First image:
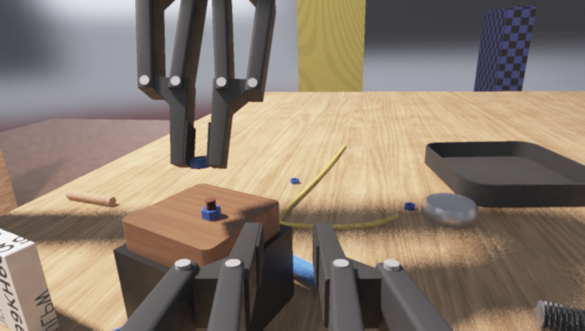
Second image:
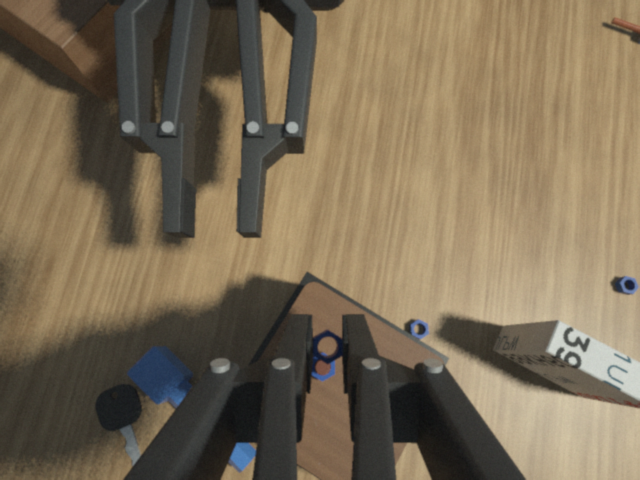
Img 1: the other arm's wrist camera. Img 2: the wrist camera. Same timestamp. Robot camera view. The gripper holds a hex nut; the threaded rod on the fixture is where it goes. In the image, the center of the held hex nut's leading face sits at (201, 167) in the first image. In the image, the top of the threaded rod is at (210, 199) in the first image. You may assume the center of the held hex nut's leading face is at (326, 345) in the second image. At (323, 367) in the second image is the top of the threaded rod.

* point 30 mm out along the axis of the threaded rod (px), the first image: (204, 146)
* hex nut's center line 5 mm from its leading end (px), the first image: (200, 157)
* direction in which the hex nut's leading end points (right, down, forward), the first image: [0.08, 0.97, 0.22]
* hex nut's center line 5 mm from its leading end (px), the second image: (328, 347)
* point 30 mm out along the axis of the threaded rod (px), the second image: (326, 372)
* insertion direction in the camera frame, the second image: [-0.04, 0.22, 0.98]
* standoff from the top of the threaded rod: 21 mm
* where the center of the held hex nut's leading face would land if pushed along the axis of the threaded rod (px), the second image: (324, 345)
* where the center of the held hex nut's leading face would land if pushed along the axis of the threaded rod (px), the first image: (205, 205)
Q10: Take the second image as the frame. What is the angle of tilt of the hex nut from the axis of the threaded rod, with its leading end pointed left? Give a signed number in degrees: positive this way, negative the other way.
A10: 3
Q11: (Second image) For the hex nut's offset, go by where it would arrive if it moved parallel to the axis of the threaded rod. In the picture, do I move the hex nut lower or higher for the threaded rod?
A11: Move it lower in the picture.
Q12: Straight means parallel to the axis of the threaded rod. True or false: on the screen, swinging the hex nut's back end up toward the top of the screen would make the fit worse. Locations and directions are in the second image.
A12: False
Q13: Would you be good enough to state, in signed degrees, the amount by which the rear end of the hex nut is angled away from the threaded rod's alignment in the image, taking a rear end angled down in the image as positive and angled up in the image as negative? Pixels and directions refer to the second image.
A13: +6°
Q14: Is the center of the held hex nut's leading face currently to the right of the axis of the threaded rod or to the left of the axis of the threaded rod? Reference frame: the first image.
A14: left
